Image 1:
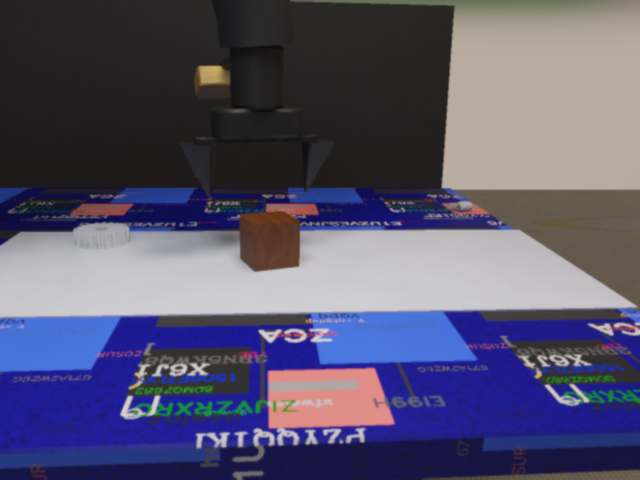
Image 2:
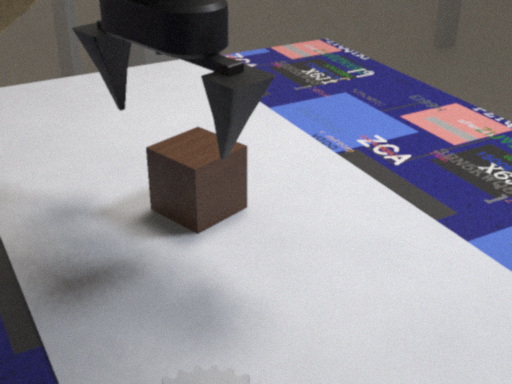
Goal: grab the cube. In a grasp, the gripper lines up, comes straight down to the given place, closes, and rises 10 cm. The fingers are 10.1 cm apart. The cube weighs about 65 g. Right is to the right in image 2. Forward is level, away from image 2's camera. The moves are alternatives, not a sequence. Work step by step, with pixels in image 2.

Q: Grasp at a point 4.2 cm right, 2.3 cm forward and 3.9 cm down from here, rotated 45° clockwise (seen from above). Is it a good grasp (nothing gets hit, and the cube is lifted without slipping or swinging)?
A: Open fingertips: (234, 208) and (239, 141)
Their height above the table: 2.8 cm
Way in: clear.
The fingers overlap it by 2.0 cm from their tips.
They meet a corner or a slope.
That's too steep for friction to hold.
Answer: No.

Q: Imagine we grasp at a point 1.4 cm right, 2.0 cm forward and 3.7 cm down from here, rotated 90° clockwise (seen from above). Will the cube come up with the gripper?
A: Open fingertips: (133, 195) and (249, 148)
Their height above the table: 3.0 cm
Way in: clear.
The fingers overlap it by 1.8 cm from their tips.
Width at the pads: 4.7 cm
Once gripped, the pads press on it head-on.
Weight: about 65 g
Center of mass: (197, 178), 0.1 cm horizontally from the middle of where it's gripped
The pads can hold that.
Answer: Yes
